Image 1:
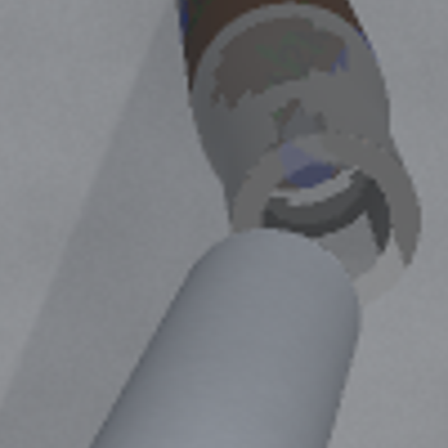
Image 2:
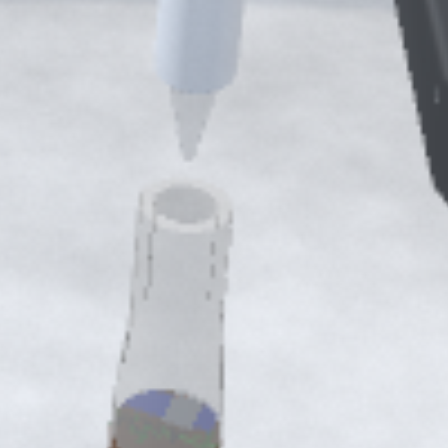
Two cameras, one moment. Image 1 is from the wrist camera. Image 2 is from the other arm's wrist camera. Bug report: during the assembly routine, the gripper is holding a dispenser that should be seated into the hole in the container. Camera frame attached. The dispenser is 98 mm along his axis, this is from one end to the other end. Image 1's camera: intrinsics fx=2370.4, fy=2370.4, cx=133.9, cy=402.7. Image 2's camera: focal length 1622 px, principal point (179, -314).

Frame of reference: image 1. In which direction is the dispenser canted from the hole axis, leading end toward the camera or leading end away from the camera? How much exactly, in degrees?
away, 5°
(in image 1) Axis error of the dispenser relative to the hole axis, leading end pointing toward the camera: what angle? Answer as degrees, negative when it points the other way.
-5
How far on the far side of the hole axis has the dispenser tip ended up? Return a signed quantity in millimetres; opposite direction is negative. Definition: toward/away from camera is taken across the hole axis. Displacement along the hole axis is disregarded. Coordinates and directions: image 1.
-2
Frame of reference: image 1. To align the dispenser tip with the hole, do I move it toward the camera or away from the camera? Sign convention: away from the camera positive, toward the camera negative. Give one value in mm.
2
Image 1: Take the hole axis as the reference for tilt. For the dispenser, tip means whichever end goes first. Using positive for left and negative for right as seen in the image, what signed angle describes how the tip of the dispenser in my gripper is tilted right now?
-9°
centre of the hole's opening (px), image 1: (326, 225)
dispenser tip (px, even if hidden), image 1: (297, 249)
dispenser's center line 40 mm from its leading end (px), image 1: (231, 405)
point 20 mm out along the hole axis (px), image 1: (348, 299)
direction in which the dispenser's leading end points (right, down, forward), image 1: [0.17, -0.32, 0.93]
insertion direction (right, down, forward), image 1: [-0.01, -0.36, 0.93]
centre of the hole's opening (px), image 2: (185, 204)
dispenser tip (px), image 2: (187, 158)
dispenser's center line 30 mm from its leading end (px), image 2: (200, 14)
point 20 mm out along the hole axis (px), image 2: (195, 99)
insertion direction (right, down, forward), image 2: [-0.08, 0.96, 0.27]
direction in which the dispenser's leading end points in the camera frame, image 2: [-0.07, 0.89, 0.44]
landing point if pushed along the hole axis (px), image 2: (182, 216)
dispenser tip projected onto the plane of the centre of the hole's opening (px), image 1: (287, 211)
